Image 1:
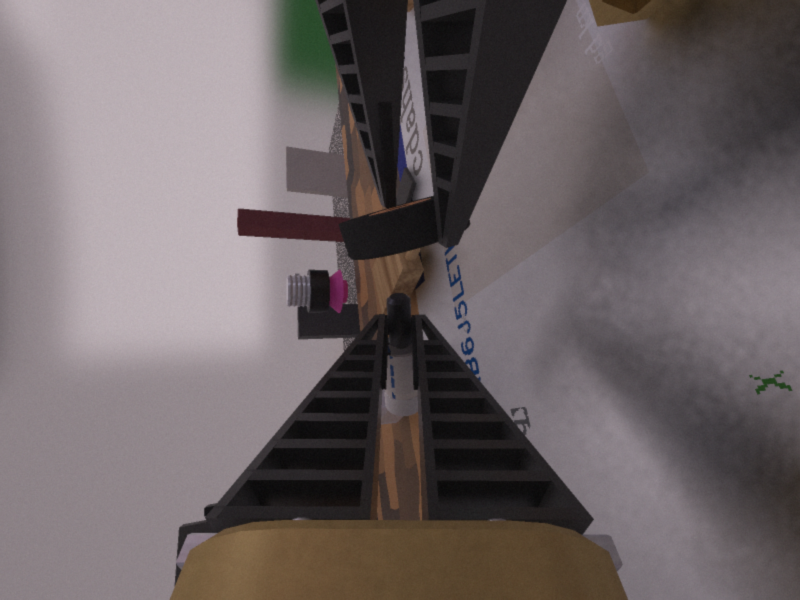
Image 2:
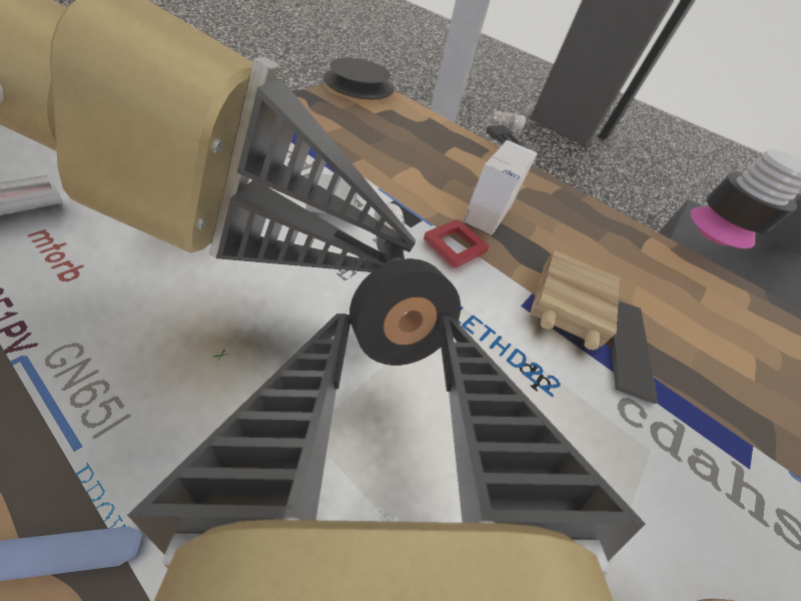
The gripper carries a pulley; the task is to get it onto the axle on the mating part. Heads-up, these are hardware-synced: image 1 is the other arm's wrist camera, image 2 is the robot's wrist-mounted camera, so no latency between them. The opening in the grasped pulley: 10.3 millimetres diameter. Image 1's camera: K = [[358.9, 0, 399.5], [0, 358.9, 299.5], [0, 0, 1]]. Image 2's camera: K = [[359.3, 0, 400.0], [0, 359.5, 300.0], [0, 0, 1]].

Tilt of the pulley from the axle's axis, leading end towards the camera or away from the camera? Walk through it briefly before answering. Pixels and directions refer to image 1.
If it were straight, the pulley would be seen about 73° from end-on
It's seen about 82° from end-on
Its tail end leans 82 - 73 = 9° away from the camera, so its leading end points towards the camera
=> towards

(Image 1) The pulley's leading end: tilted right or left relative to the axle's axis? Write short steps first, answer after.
Leading end at (409, 241)
10 mm back along its center line: (401, 212)
If it were straight, that would be at (407, 212)
The difference has a component of 6.4 px left
At about 2.97 px/mm, that's 6.4 / 2.97 = 2.2 mm
Its tail end leans asin(2.2 / 10) = 13° that way, so its leading end points right
=> right

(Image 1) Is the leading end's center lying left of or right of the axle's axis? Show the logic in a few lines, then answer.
Leading end at (409, 241), axle at (398, 296)
Gap along the axis ≈ 20.0 mm
Pushed straight on, it lands at (410, 293)
Its miss has a component of 12.9 px right
Scale that way ≈ 2.71 px/mm
Offset = 12.9 / 2.71 = 4.8 mm
=> right

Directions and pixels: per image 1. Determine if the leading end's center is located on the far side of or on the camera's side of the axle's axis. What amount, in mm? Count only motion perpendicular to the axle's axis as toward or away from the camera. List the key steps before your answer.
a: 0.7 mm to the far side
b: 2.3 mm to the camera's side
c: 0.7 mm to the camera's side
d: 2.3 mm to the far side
Image 1: leading end at (409, 241), axle at (398, 296)
Image 2: leading end at (400, 305), axle at (396, 267)
Let g be the gap along the axis, d the offset away from image 1's camera, and s the offset to the right in image 1
s ≈ 4.8 mm
In image 1 it looks 18.9 mm out along the axis: 0.9 g + 0.43 d - 0.01 s = 18.9
In image 2 it looks -0.8 mm across the axis (right is positive): 0.83 d - 0.56 s = -0.8
Solving: g = 20.0 mm, d = 2.3 mm
=> d
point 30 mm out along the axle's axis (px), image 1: (393, 214)
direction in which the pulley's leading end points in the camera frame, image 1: [0.26, 0.92, 0.28]
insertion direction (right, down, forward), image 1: [0.05, 0.90, 0.44]
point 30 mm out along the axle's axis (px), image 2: (403, 312)
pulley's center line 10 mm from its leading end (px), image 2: (408, 318)
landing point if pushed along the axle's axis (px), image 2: (396, 277)
